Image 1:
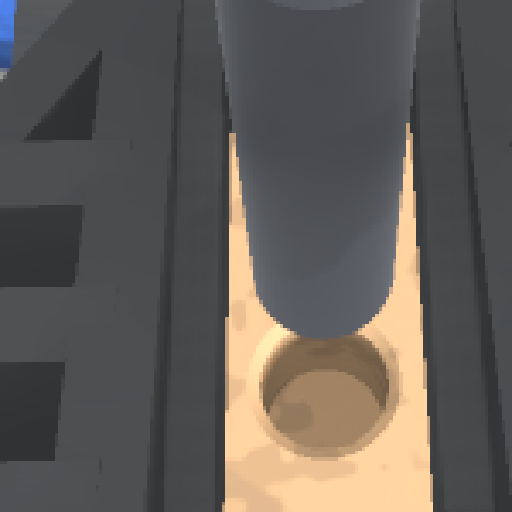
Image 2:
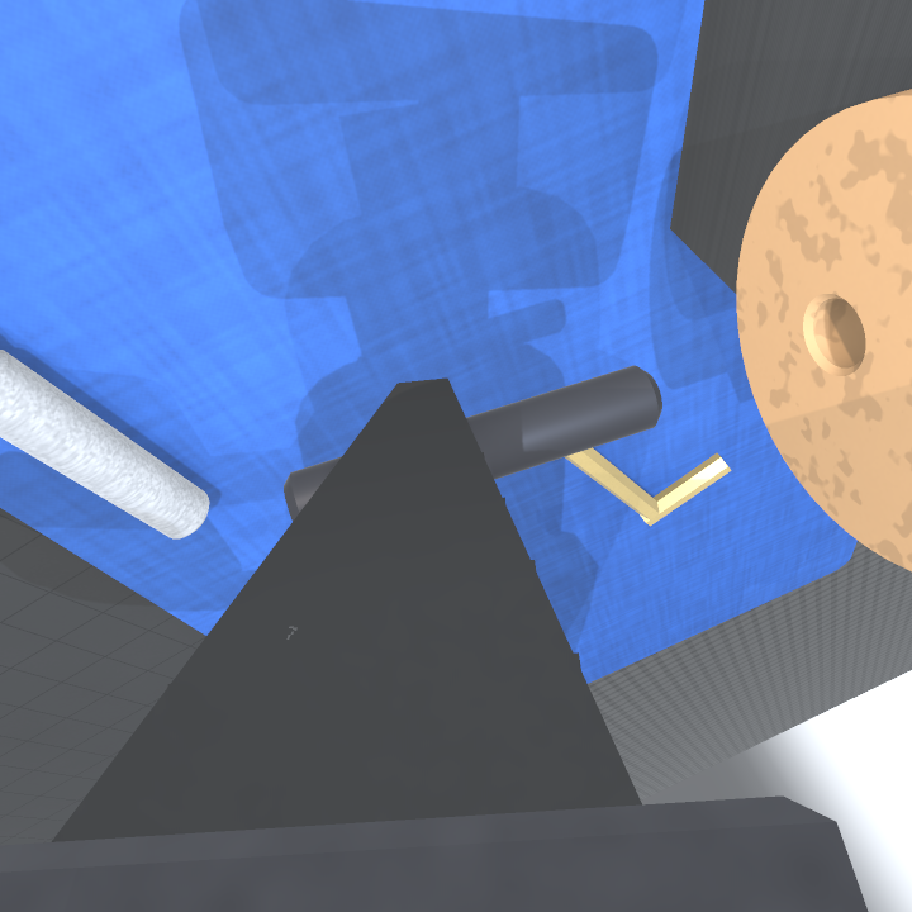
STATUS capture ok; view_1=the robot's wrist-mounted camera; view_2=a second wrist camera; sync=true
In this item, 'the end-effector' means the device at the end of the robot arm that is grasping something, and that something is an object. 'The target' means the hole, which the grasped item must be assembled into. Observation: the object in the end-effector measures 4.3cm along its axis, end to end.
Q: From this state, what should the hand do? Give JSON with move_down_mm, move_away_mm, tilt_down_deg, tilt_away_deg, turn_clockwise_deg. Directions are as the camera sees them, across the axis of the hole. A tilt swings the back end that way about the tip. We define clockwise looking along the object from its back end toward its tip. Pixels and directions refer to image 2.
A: {"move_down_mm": 0.1, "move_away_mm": 0.0, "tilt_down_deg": 0, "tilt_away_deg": 0, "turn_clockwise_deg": 0}
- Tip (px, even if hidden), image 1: (323, 276)
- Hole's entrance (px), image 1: (324, 382)
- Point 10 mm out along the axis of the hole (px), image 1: (323, 343)
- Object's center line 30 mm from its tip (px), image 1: (319, 50)
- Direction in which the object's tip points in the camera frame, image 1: [-0.02, 0.40, 0.91]
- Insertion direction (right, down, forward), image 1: [-0.02, 0.40, 0.92]
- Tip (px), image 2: (650, 394)
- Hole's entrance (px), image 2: (832, 335)
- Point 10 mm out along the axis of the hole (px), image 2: (758, 359)
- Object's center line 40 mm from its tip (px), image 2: (316, 500)
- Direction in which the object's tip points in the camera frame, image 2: [0.95, -0.30, 0.12]
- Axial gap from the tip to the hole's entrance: 24.2 mm
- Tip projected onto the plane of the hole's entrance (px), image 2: (832, 334)
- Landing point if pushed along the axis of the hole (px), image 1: (325, 381)
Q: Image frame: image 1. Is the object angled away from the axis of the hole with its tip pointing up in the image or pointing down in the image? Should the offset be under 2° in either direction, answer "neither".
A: neither
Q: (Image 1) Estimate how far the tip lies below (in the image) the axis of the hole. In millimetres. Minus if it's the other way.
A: 0.0
